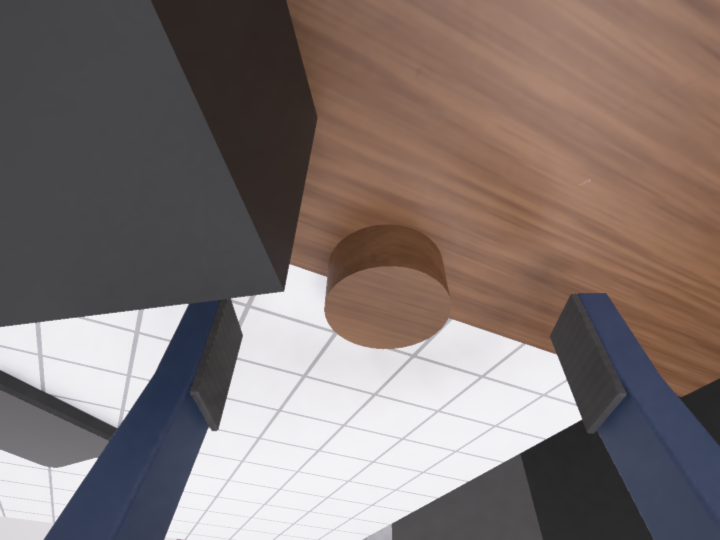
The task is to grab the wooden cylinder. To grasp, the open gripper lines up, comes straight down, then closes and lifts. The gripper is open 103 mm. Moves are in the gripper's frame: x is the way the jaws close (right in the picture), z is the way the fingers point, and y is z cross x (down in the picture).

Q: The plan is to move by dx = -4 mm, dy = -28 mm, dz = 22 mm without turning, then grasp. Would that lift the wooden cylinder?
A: No

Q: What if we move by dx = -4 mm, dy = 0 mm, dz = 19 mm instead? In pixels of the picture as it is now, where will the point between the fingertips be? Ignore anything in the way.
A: (381, 272)

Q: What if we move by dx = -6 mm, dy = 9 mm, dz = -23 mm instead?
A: (380, 394)

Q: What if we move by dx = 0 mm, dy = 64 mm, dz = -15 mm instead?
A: (390, 447)
